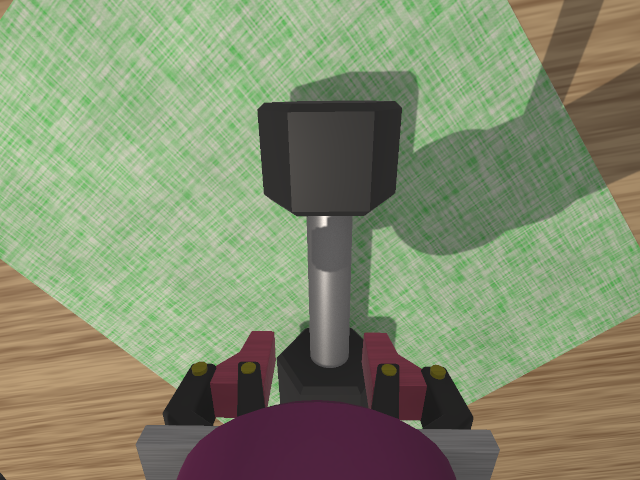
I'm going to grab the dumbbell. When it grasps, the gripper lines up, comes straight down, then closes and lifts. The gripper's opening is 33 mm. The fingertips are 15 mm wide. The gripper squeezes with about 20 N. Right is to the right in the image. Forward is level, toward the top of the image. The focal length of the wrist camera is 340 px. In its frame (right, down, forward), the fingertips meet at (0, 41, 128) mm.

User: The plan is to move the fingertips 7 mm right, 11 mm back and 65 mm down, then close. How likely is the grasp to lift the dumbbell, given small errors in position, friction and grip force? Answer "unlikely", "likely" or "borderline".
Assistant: borderline

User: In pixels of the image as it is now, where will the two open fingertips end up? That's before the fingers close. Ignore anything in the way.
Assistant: (303, 284) and (361, 285)

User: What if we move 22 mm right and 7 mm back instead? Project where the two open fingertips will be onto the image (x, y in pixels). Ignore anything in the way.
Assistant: (332, 362) and (417, 363)
